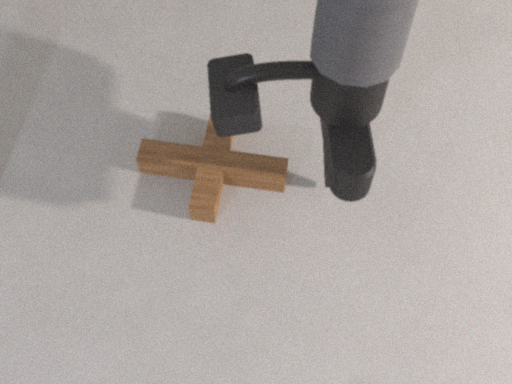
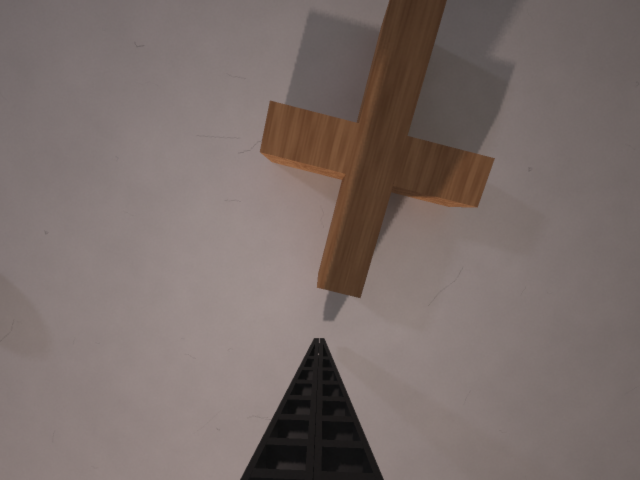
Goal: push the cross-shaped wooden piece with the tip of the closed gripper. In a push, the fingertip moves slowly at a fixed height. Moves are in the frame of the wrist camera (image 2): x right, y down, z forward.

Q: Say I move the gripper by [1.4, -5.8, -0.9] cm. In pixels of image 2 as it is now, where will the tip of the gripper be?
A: [343, 250]

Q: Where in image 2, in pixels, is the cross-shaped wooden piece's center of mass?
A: [370, 160]

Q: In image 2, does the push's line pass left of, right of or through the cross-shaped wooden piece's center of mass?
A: Through it

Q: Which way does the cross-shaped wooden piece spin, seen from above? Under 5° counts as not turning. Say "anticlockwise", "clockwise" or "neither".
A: neither
